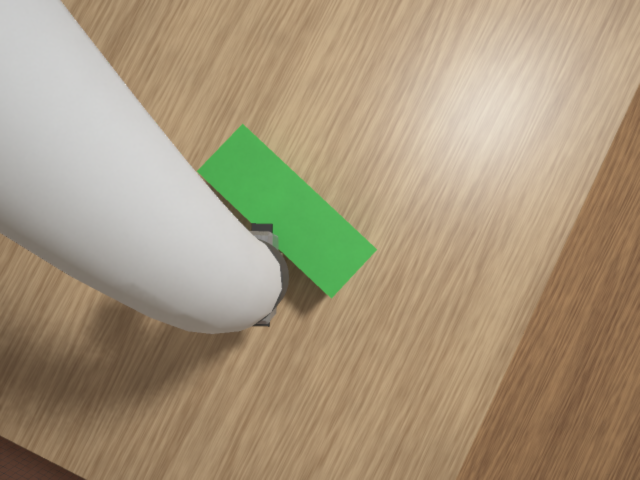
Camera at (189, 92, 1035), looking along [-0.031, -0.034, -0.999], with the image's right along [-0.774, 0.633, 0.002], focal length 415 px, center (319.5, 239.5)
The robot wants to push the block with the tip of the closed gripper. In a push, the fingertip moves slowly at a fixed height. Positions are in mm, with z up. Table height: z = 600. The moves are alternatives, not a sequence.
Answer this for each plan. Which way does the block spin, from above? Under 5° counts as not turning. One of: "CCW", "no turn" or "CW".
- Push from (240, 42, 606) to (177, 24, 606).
CW
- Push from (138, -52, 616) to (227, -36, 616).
CCW
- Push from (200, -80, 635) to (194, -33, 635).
no turn
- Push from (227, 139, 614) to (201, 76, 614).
CCW
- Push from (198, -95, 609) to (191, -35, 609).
no turn
